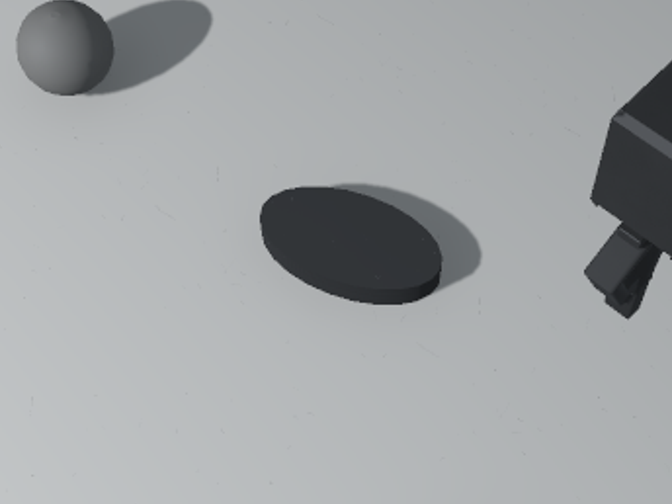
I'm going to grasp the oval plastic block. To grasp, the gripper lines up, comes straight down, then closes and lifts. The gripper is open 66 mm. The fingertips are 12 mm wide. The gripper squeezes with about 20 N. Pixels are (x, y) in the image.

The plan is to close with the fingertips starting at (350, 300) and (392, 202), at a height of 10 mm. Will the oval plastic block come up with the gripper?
Yes.
